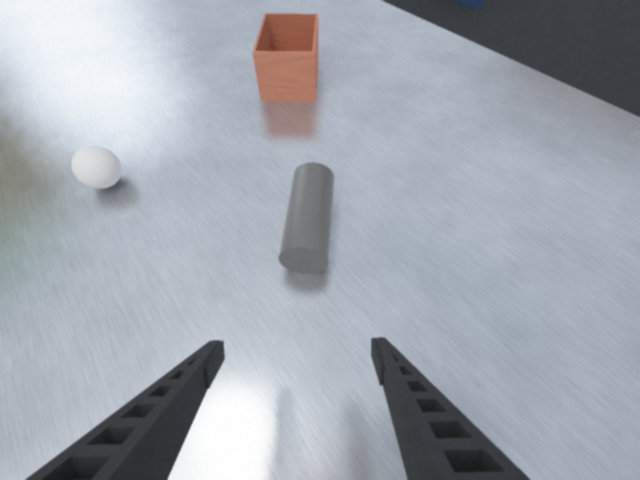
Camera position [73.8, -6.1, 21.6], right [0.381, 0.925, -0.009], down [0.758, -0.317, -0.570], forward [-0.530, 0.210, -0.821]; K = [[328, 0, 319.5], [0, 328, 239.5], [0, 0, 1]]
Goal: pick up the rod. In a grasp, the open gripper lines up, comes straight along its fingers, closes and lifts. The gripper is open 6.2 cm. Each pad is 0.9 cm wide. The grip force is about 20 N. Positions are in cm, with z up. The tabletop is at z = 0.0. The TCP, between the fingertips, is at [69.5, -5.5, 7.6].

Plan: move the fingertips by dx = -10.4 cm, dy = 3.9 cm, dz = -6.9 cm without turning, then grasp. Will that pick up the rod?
Yes
